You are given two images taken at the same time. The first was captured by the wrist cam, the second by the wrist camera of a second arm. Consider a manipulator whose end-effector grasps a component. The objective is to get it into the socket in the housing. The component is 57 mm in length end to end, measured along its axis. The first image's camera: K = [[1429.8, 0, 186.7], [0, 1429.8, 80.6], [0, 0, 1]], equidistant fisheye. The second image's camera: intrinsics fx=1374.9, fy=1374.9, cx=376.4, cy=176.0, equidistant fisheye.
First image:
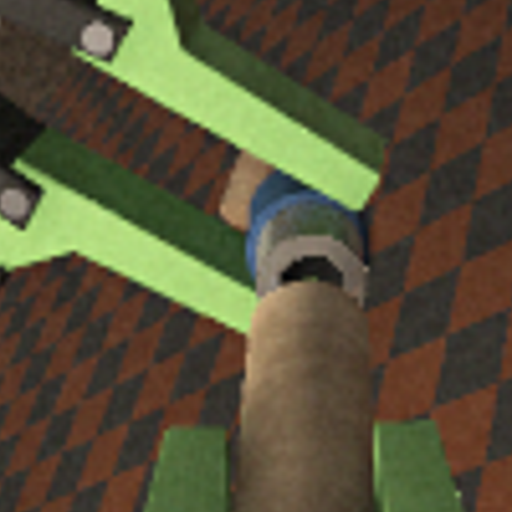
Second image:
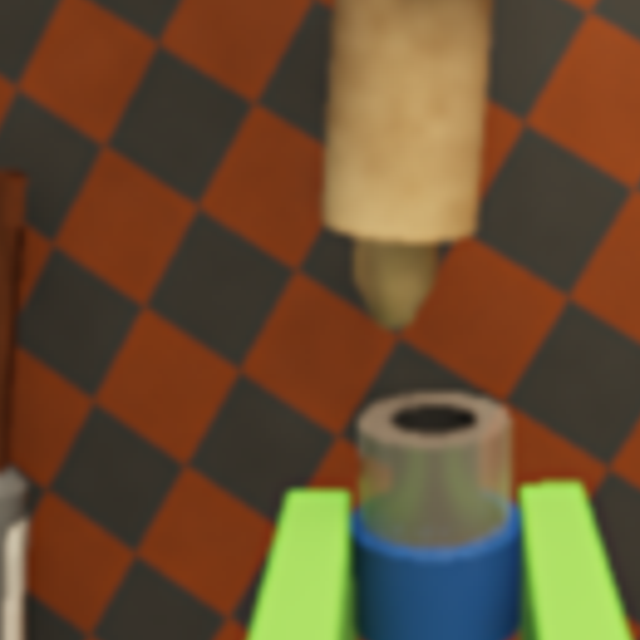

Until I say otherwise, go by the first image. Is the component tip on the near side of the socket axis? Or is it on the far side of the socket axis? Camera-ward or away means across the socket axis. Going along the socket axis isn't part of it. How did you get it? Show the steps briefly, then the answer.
The first image: tip at [310, 289], socket at [311, 284]
The second image: tip at [391, 323], socket at [434, 419]
Let g be the gap along the axis, d the offset away from the first image's camera, and s the offset to the right in the first image
s ≈ -0.1 mm
In the first image it looks 0.6 mm out along the axis: 0.44 g + 0.9 d = 0.6
In the second image it looks 9.6 mm out along the axis: 0.93 g + 0.19 d + 0.31 s = 9.6
Solving: g = 11.4 mm, d = -4.9 mm
Answer: near side
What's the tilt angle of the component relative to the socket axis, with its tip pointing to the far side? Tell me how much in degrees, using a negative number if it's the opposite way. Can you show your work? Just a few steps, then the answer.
If it were straight, the component would be seen about 26° from end-on
It's seen about 31° from end-on
Its rear end leans 31 - 26 = 5° to the far side, so its tip points to the near side
Answer: -5
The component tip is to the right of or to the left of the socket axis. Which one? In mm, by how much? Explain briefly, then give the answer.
Tip at [310, 289], socket at [311, 284]
Gap along the axis ≈ 11.3 mm
Pushed straight in, it lands at [308, 253]
Its miss has a component of 1.0 px left
Scale that way ≈ 7.24 px/mm
Offset = 1.0 / 7.24 = 0.1 mm
Answer: left, 0.1 mm
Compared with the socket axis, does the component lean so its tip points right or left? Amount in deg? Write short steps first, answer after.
Tip at [310, 289]
30 mm back along its center line: [306, 425]
If it were straight, that would be at [316, 407]
The difference has a component of 10.3 px left
At about 8.95 px/mm, that's 10.3 / 8.95 = 1.2 mm
Its rear end leans asin(1.2 / 30) = 2° that way, so its tip points right
Answer: right, 2°
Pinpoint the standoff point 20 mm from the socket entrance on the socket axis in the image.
[314, 353]
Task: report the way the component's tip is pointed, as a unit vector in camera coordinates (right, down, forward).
[0.09, -0.38, 0.92]
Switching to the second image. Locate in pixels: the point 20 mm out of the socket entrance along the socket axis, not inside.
[430, 230]
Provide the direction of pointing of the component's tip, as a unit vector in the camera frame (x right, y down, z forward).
[-0.06, 0.98, 0.18]
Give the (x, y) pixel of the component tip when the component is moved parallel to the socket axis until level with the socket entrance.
[394, 429]
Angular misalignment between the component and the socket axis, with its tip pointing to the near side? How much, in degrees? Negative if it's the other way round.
1
